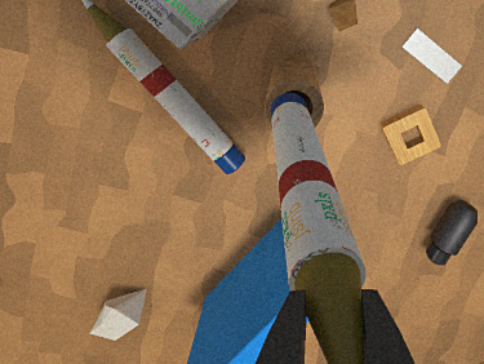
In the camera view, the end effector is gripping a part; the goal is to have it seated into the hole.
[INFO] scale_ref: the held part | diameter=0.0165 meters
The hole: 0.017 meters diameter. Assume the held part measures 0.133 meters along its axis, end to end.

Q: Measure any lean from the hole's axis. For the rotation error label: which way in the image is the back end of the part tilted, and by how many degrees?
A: Right, 5°
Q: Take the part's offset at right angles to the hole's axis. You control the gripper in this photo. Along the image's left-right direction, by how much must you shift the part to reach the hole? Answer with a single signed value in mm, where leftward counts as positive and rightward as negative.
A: -3 mm
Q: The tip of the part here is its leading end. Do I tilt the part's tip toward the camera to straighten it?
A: No.
